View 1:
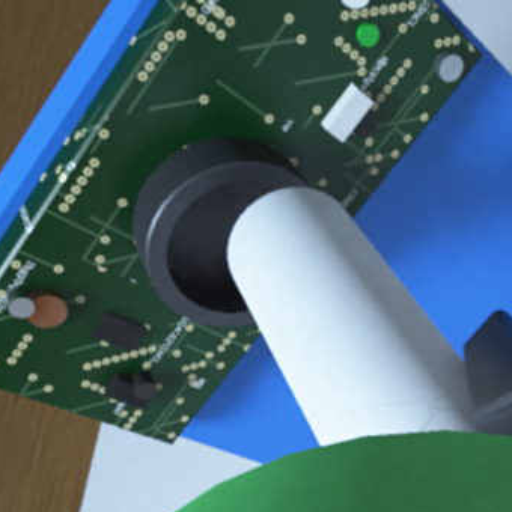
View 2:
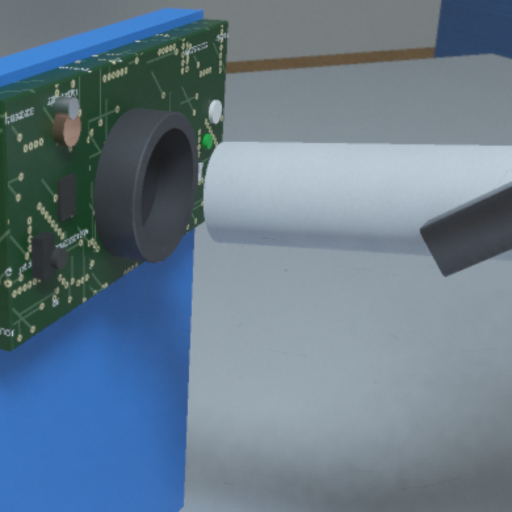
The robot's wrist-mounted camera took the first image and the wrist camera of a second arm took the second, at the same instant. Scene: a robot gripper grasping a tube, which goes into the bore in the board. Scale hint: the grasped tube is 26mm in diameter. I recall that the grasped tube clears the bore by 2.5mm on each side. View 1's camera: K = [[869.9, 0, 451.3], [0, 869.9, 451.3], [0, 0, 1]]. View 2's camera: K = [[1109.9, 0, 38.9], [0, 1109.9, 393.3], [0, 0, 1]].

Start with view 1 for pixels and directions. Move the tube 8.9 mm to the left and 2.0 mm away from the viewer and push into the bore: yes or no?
No. Tilt the tube's back end 5 degrees away from the viewer, pivoting on its leading end. Then make that move, and guide it straight in.
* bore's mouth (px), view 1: (242, 250)
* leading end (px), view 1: (293, 249)
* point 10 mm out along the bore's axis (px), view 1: (257, 276)
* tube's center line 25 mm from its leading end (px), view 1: (334, 313)
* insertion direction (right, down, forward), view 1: [-0.46, -0.66, 0.60]
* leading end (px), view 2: (222, 192)
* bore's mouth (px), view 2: (168, 189)
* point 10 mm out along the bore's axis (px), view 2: (203, 194)
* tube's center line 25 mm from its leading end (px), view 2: (316, 196)
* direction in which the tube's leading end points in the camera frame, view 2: [-0.86, -0.13, 0.50]
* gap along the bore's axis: 11.5 mm
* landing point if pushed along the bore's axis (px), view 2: (182, 186)
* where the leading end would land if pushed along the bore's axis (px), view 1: (274, 221)
